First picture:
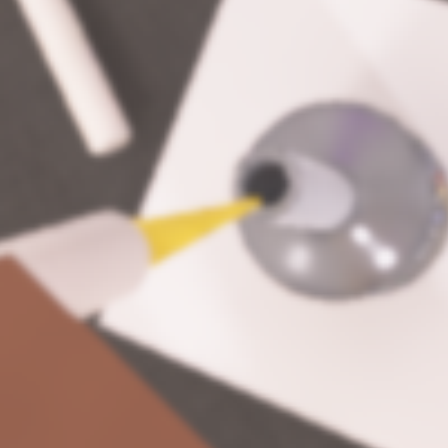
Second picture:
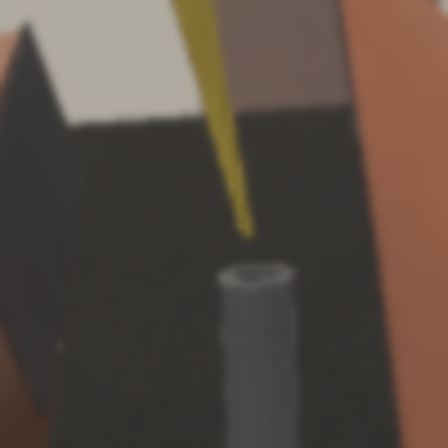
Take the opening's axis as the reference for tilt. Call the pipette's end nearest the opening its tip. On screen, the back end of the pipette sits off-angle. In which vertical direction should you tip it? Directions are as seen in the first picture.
Up
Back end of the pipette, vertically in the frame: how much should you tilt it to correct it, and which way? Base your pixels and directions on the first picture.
9.8°, up
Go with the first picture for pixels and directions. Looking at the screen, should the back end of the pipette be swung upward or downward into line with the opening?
upward
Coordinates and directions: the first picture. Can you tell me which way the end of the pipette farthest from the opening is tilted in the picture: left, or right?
Left
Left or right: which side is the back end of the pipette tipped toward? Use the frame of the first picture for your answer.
Left
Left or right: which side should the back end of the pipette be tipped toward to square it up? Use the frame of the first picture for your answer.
Right
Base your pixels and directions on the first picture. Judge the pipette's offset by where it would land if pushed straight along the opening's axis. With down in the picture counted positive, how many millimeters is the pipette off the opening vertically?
3 mm
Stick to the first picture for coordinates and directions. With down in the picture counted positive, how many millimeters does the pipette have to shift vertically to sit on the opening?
-3 mm
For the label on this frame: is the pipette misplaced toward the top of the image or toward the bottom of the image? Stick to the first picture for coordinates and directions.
Bottom
